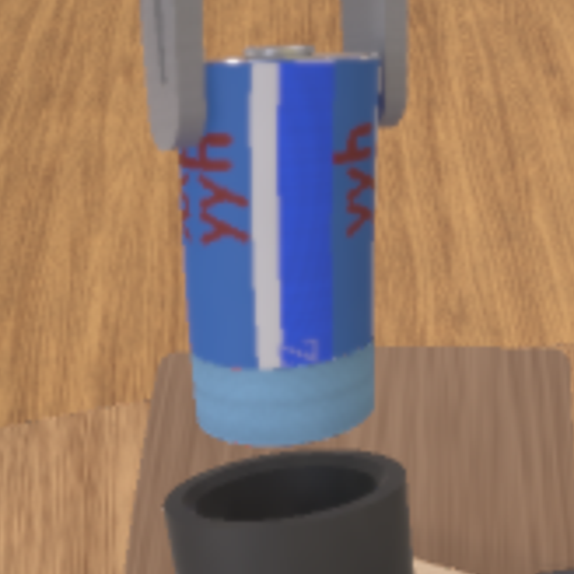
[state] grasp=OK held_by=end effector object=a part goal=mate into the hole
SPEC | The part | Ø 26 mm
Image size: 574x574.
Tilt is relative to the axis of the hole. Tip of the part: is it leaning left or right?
Left.

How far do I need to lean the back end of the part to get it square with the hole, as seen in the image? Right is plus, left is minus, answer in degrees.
-2°

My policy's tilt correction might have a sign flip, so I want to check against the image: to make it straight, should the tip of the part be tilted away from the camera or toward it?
The tip should be tilted toward the camera.

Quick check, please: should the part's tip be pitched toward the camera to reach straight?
Yes

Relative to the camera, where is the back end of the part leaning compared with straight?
Toward the camera

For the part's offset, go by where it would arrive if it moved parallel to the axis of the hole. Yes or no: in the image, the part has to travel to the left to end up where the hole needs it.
Yes
